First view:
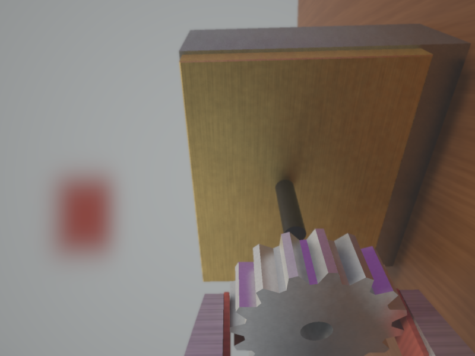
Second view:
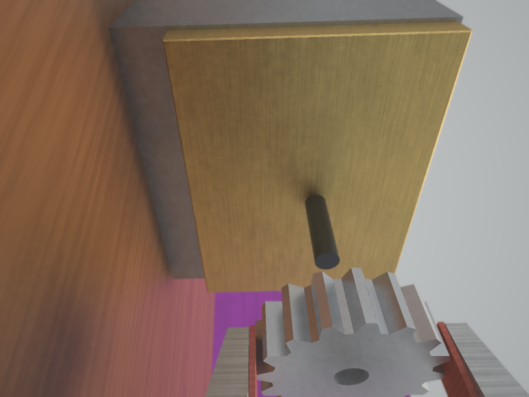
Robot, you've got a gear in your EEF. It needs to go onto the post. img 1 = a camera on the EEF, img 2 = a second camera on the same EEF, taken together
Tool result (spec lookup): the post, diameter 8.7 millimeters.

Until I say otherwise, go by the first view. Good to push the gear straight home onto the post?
Yes. It's lined up and straight, so guide it straight on.
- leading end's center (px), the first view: [306, 285]
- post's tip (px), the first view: [295, 234]
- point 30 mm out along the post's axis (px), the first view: [309, 300]
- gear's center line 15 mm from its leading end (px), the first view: [315, 328]
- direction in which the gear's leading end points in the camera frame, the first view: [0.00, -0.56, 0.83]
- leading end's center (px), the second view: [339, 323]
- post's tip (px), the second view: [327, 261]
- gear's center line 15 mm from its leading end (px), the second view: [350, 373]
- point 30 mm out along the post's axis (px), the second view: [343, 341]
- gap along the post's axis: 24.3 mm
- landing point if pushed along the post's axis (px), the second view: [327, 261]
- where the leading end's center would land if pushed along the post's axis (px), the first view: [295, 234]
